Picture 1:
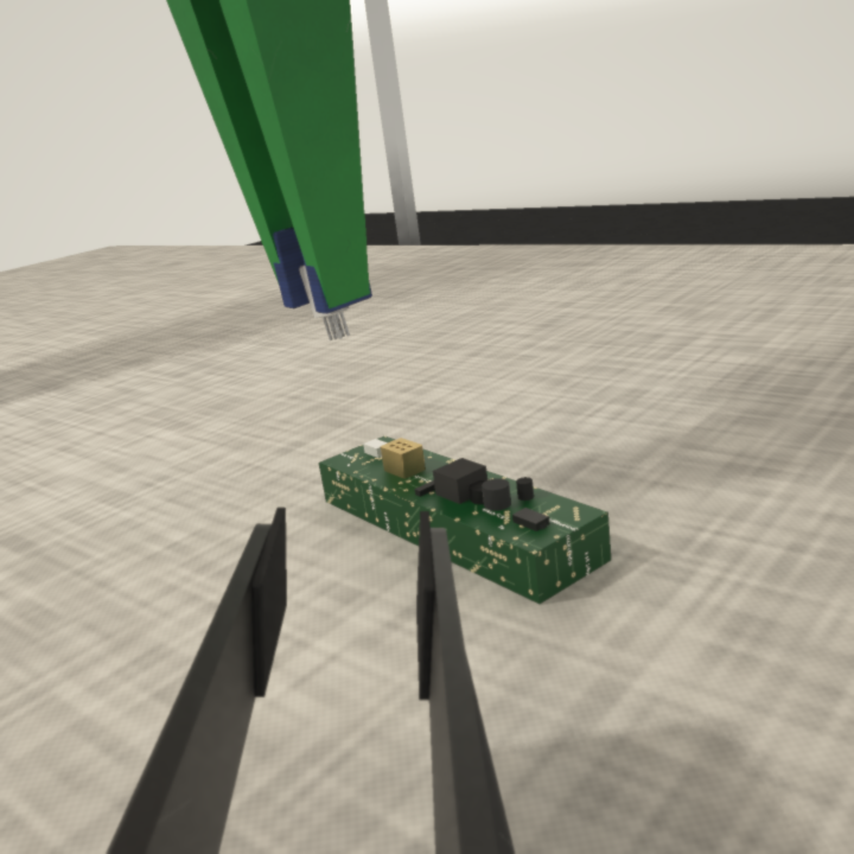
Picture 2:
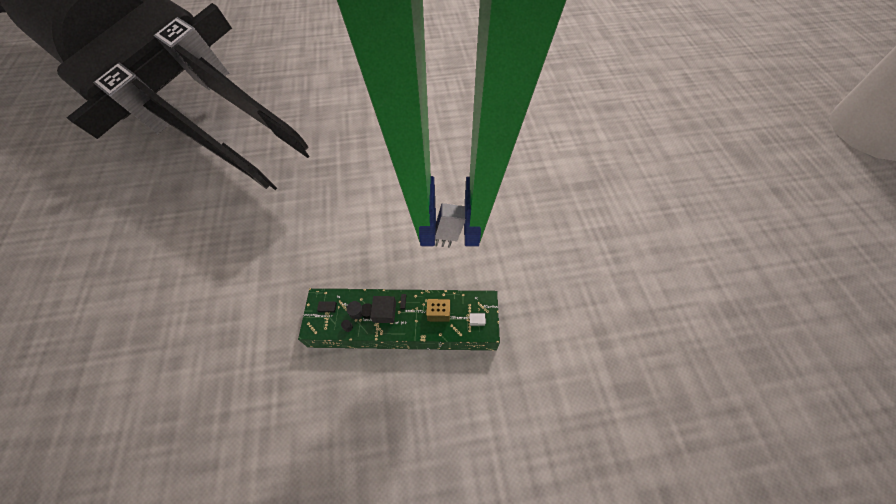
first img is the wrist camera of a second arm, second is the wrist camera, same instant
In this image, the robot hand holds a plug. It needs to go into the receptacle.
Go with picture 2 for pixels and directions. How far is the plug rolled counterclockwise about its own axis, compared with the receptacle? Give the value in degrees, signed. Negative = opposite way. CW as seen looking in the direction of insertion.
0
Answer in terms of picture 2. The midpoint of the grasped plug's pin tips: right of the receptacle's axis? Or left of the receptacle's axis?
Right
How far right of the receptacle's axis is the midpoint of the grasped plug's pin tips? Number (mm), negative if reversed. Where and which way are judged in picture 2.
3
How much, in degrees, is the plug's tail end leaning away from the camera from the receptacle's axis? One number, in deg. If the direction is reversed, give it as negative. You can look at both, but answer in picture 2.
1
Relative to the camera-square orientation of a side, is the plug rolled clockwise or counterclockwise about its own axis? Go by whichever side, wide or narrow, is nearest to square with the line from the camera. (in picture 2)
Counterclockwise
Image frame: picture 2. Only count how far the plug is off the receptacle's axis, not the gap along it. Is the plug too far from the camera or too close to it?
Too far from the camera, by 13 mm.
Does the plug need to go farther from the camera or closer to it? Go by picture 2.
Closer to the camera, by 13 mm.
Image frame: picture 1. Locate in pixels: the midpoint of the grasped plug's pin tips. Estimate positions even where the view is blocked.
[339, 338]
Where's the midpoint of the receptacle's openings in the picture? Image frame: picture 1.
[401, 445]
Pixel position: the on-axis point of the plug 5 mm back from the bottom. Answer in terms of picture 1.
[334, 320]
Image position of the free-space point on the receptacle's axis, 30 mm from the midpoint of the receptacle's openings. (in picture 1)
[385, 346]
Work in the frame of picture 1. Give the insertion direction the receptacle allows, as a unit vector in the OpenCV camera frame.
[0.13, 0.93, 0.36]
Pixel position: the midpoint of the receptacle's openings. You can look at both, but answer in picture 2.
[438, 307]
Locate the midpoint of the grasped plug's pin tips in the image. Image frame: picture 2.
[442, 243]
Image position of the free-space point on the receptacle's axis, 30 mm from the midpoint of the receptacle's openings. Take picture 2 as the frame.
[436, 278]
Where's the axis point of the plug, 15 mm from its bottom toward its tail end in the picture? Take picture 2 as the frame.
[450, 221]
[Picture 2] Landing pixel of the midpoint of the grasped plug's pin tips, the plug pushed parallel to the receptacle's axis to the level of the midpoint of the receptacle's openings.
[443, 282]
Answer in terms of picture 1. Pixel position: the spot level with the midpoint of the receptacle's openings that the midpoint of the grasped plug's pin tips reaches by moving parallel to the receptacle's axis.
[360, 458]
